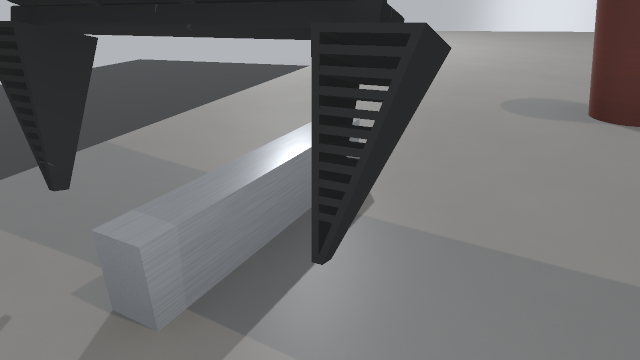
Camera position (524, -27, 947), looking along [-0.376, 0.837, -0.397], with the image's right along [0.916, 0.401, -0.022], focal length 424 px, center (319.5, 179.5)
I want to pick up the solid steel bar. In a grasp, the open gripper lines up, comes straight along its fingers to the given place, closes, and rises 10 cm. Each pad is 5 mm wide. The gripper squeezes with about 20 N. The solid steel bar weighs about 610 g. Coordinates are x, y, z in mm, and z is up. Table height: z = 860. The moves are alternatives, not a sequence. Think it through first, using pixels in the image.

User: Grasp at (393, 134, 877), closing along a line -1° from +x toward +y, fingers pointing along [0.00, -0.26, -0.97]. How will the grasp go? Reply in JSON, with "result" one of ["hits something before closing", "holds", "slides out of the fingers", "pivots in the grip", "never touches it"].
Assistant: Open fingertips: (134, 141) and (303, 166)
Their height above the table: 17 mm
Way in: a finger hits the solid steel bar at (307, 139).
Answer: {"result": "hits something before closing"}

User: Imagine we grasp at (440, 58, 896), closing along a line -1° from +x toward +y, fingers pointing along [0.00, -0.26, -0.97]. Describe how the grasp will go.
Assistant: Open fingertips: (54, 169) and (338, 226)
Their height above the table: 36 mm
Way in: clear.
Between the pads: nothing. They close 7 mm short of it.
Answer: The fingers miss it, and close on air.

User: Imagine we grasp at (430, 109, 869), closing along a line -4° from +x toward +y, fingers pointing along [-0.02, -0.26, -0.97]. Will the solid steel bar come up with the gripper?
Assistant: Open fingertips: (162, 177) and (362, 223)
Their height above the table: 9 mm
Way in: clear.
The fingers overlap it by 20 mm from their tips.
Width at the pads: 19 mm
Once gripped, the pads press on it head-on.
Weight: about 610 g
Center of mass: (267, 189)
The pads can hold that.
Answer: Yes.

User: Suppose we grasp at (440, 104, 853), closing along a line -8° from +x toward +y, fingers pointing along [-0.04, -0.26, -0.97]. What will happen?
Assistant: Open fingertips: (180, 212) and (377, 277)
Their height above the table: -7 mm
Way in: a finger hits the table at (383, 256).
Answer: A finger hits the table on the way in.

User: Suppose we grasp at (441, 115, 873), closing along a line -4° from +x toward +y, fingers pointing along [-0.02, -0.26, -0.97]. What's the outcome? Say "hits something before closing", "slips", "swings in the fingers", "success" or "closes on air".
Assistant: Open fingertips: (186, 168) and (393, 212)
Their height above the table: 13 mm
Way in: clear.
The fingers overlap it by 16 mm from their tips.
Width at the pads: 19 mm
Once gripped, the pads press on it head-on.
Weight: about 610 g
Center of mass: (267, 189)
The pads can hold that.
Answer: success
